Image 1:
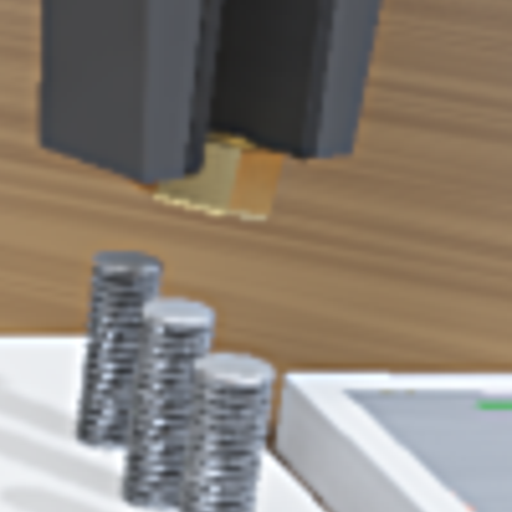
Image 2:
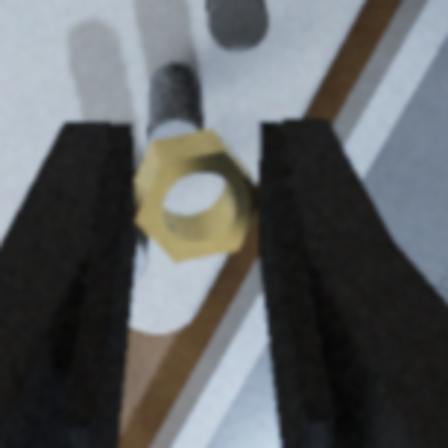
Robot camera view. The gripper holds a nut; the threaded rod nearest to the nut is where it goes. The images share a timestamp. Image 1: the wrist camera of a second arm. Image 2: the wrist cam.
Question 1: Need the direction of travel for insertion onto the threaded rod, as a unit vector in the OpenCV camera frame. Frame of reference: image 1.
[-0.09, 0.93, 0.36]
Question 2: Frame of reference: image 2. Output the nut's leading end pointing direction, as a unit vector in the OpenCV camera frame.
[-0.22, -0.34, 0.92]
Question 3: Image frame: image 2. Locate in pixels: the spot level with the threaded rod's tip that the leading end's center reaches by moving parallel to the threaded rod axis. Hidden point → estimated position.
(187, 142)
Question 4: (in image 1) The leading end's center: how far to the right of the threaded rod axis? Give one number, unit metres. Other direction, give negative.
0.0005
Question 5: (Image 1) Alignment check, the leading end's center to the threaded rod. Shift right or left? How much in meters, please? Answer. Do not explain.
Left, 0.0005 m
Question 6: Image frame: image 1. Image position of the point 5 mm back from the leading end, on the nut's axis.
(213, 138)
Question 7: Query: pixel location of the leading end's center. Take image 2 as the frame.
(189, 182)
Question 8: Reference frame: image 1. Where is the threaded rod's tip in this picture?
(179, 309)
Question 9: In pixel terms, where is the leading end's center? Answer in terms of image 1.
(198, 201)
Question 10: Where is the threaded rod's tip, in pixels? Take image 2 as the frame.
(176, 147)
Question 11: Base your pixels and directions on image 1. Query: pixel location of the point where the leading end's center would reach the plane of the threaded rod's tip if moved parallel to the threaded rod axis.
(185, 305)
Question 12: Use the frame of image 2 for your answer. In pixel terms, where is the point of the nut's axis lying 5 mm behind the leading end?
(199, 207)
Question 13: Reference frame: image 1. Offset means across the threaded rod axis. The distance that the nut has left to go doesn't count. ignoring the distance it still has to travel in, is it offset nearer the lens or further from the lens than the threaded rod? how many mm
further from the lens, 1.1 mm
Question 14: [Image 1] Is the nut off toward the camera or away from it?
away
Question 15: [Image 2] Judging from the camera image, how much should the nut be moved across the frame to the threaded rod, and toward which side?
1.1 mm toward the left
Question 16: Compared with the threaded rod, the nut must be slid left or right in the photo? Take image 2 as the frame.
Left
